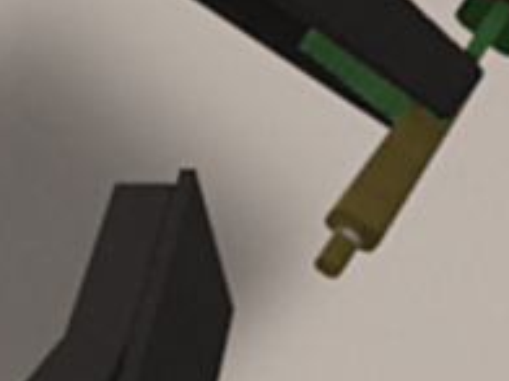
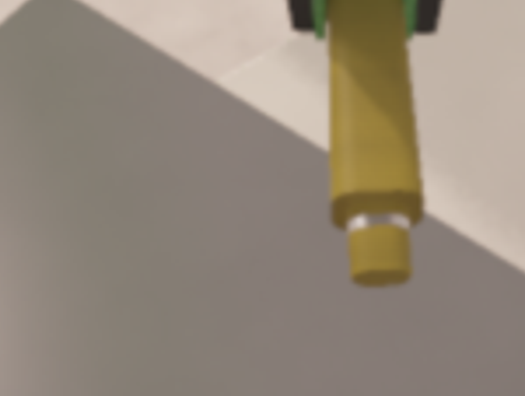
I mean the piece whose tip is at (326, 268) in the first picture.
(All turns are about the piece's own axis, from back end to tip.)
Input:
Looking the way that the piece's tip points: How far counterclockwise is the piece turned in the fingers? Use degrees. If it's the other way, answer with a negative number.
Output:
+1
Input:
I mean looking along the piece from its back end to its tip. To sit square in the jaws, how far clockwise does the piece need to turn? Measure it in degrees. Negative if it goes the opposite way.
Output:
+1
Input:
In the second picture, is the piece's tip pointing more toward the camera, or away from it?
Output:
toward
